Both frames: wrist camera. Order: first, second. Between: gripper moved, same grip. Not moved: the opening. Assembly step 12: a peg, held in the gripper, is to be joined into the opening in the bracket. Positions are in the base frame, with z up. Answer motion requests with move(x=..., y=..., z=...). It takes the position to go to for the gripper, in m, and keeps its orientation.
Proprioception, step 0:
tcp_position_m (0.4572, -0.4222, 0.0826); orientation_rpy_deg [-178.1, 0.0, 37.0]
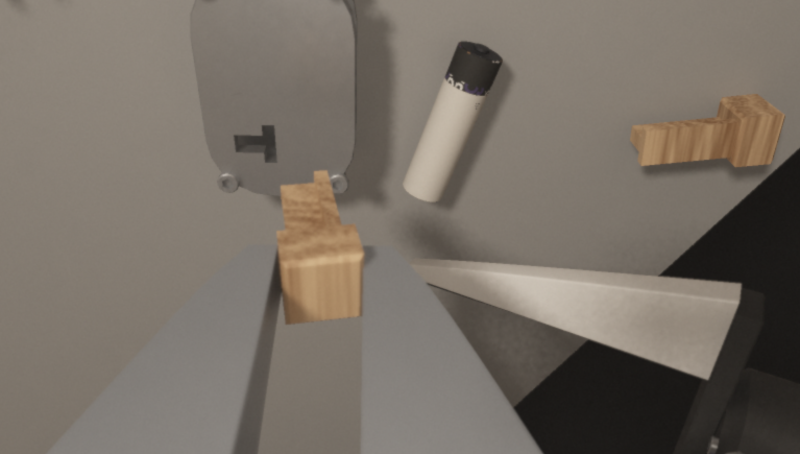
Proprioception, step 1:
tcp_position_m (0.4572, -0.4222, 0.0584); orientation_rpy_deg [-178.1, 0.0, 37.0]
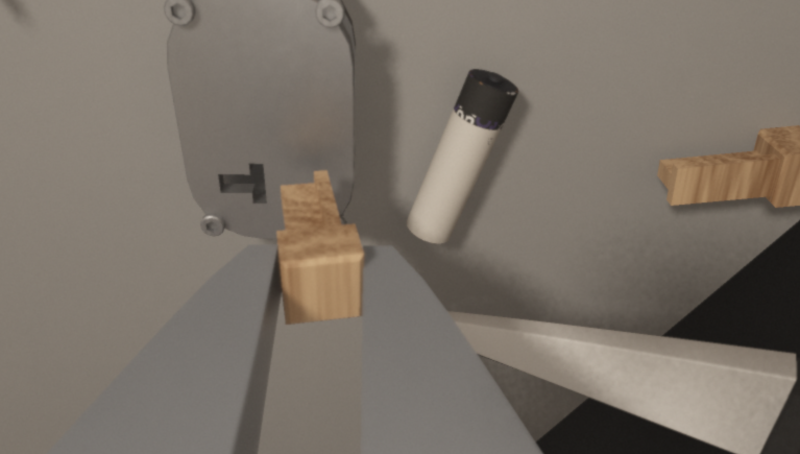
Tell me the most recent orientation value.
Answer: [-178.1, 0.0, 37.0]
